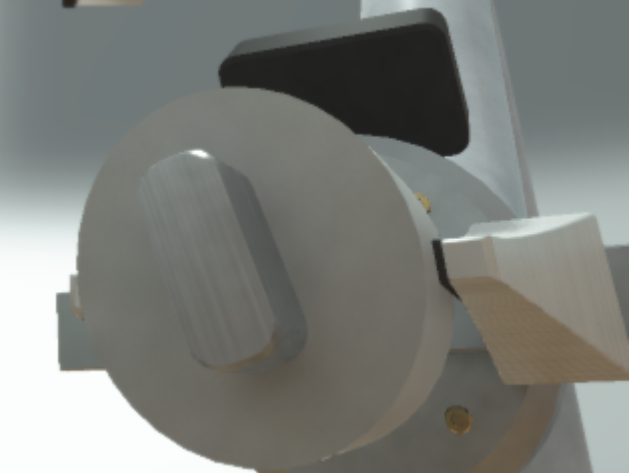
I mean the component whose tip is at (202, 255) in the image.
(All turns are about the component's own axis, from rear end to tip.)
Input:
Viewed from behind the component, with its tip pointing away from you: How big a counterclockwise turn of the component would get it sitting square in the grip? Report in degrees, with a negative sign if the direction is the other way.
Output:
15
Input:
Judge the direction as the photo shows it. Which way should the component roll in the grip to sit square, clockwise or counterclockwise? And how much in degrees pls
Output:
15° clockwise
